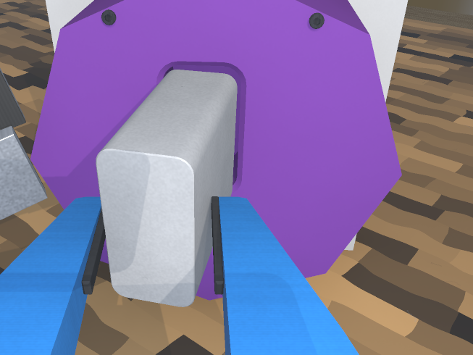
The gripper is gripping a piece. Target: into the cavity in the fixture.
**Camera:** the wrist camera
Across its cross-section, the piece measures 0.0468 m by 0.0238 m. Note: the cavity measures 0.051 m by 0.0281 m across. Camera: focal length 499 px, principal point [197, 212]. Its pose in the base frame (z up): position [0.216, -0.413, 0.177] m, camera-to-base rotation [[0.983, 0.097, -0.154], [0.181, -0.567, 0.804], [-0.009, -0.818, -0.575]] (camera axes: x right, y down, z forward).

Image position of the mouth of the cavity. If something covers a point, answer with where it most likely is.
[201, 134]
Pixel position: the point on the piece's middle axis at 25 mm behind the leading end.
[181, 174]
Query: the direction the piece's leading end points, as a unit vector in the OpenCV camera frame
[0.24, -0.55, 0.80]
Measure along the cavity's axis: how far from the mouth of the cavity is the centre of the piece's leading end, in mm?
16.6 mm
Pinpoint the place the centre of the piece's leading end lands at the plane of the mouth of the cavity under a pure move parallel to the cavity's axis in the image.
[204, 118]
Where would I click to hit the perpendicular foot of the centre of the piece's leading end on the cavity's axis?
[196, 155]
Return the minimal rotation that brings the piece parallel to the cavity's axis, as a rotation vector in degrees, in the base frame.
[1, 0, 8]
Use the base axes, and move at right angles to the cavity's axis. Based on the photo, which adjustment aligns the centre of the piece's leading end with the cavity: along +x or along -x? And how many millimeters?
-x, 1.3 mm
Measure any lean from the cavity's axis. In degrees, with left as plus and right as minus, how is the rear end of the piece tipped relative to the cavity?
+8.0°
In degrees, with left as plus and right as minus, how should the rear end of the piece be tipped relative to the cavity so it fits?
-8.0°
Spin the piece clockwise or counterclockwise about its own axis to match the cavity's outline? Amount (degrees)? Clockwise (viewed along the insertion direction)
counterclockwise, 0.6°
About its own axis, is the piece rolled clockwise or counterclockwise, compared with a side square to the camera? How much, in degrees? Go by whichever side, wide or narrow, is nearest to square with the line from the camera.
counterclockwise, 25.0°
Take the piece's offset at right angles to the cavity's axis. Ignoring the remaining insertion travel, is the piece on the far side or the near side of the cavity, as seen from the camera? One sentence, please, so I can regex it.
It is on the near side.
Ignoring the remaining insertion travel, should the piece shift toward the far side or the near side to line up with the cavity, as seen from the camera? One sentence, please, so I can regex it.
It should shift toward the far side.
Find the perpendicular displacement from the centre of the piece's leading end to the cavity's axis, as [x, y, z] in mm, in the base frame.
[-1.3, -0.1, -6.6]
